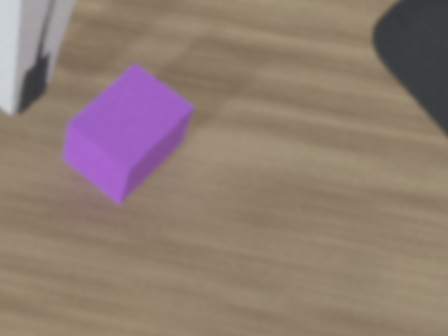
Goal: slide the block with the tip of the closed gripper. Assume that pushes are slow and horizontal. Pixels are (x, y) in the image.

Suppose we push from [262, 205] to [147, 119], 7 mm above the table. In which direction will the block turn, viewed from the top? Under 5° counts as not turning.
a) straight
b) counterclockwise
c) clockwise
b

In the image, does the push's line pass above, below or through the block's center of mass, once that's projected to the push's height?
Above it

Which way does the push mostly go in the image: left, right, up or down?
left
